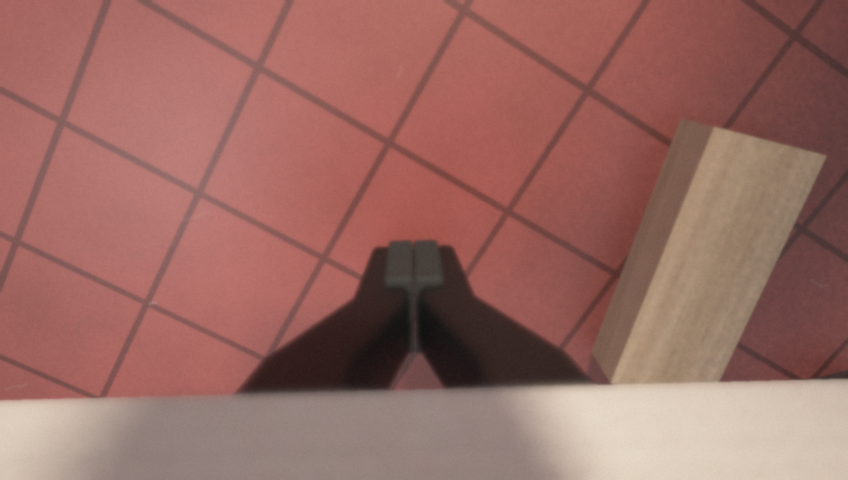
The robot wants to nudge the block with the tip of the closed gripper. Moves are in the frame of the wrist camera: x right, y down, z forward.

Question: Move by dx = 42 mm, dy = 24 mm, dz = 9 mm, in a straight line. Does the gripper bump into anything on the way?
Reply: Yes.

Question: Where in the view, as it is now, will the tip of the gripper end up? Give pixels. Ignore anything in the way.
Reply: (590, 368)
